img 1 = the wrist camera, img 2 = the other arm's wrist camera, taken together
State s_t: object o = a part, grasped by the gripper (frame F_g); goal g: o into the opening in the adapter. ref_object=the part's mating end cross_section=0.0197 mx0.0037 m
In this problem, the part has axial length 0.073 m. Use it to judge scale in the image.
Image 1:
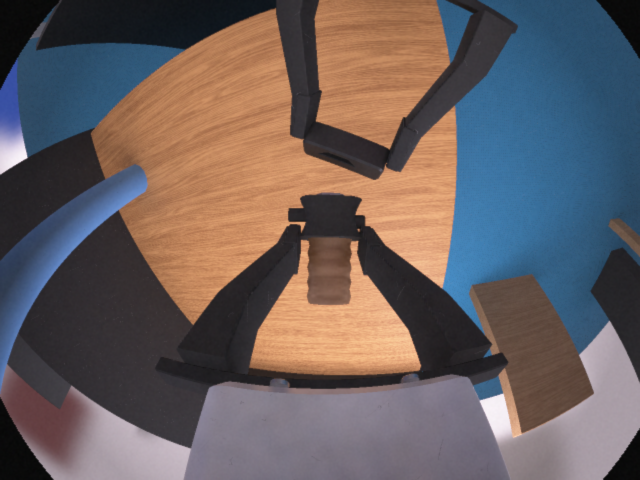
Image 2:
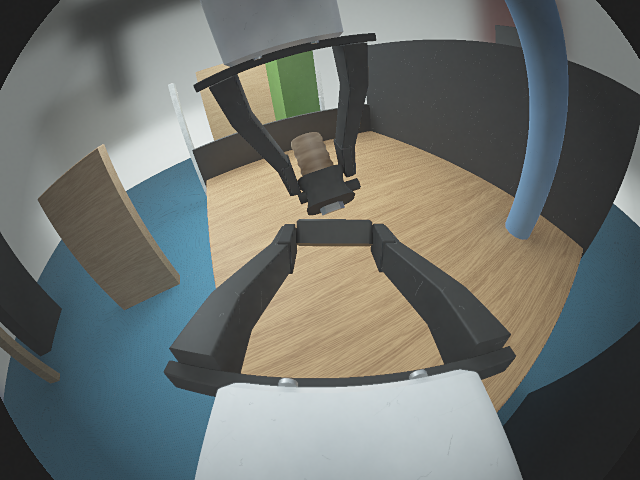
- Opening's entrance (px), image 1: [337, 158]
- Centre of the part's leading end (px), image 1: [330, 193]
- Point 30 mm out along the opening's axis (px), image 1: [318, 203]
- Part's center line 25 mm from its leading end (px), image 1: [330, 229]
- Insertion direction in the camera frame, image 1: [0.37, -0.92, 0.10]
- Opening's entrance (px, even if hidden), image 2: [338, 221]
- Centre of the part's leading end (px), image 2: [333, 211]
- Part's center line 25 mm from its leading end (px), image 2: [323, 183]
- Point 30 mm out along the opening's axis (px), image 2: [338, 179]
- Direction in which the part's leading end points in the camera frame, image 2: [0.34, 0.93, -0.11]
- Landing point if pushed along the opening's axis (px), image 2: [333, 228]
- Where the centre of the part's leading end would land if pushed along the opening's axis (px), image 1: [337, 176]
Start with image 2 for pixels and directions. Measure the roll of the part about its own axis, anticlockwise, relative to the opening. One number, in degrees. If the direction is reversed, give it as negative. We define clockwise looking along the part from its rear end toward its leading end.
0
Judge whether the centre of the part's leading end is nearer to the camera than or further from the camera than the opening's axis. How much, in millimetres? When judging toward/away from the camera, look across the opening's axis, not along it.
26 mm further
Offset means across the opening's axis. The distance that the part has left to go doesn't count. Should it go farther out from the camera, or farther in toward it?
Farther in toward the camera, 26 mm.
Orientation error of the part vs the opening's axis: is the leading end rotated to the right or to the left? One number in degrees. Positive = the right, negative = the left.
21
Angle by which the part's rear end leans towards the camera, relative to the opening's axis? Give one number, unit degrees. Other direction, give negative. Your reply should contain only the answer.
1
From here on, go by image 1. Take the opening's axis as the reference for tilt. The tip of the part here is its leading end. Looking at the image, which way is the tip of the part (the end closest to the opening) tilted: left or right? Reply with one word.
left
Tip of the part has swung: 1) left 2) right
1
